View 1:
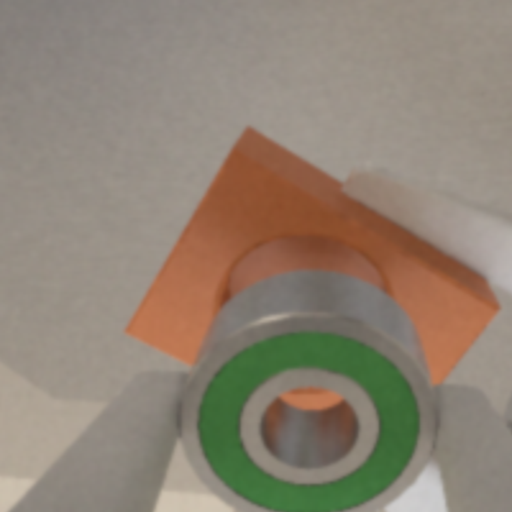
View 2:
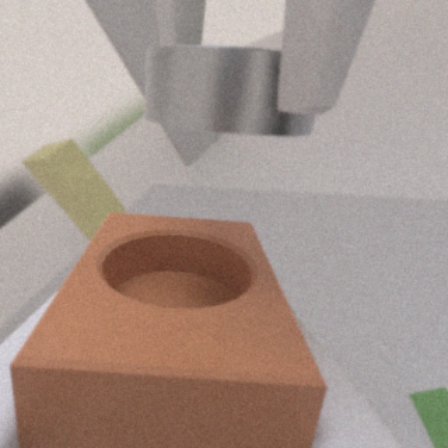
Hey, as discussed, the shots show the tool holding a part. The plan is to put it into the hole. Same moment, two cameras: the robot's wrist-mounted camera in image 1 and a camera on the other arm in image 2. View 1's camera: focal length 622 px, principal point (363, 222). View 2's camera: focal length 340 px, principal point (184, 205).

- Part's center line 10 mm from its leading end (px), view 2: (232, 64)
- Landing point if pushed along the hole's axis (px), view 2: (211, 259)

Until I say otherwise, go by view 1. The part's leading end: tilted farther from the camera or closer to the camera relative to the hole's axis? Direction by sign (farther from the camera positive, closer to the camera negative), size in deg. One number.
0.2
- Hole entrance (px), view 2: (178, 260)
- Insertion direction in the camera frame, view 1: [-0.04, -0.34, 0.94]
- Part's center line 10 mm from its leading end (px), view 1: (310, 422)
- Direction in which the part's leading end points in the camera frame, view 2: [-0.08, 0.94, 0.32]
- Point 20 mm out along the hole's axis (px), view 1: (298, 382)
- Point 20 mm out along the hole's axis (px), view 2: (185, 164)
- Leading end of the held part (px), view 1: (312, 373)
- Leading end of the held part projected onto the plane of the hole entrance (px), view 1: (319, 282)
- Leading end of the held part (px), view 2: (226, 123)

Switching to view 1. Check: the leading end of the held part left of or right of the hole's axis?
Right

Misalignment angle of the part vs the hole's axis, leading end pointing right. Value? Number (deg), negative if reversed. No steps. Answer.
-0.3

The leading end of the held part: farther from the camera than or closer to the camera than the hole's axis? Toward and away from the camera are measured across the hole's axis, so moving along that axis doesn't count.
Closer
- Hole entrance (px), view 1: (305, 317)
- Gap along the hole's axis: 2.78 cm
